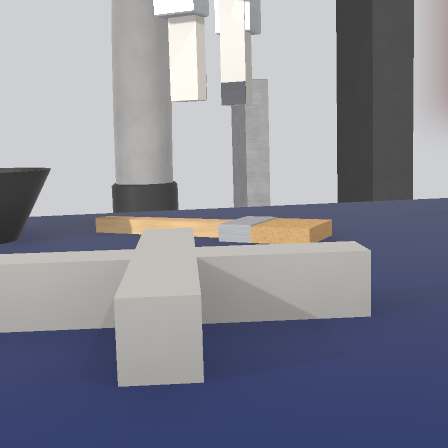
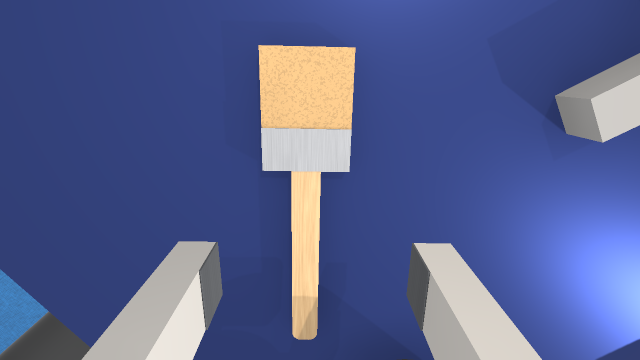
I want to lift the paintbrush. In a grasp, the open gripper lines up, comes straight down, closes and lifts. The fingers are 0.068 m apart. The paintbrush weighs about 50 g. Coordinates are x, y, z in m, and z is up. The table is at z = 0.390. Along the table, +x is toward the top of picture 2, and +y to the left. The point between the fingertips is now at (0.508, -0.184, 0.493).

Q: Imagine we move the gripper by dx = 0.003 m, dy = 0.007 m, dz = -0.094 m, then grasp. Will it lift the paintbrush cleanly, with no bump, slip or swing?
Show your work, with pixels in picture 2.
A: Open fingertips: (249, 180) and (358, 181)
Their height above the table: 0.009 m
Way in: clear.
The fingers overlap it by 0.004 m from their tips.
Width at the pads: 0.052 m
Once gripped, the pads press on it head-on.
Weight: about 50 g
Center of mass: (306, 175), 0.001 m horizontally from the middle of where it's gripped
The pads can hold that.
Answer: Yes
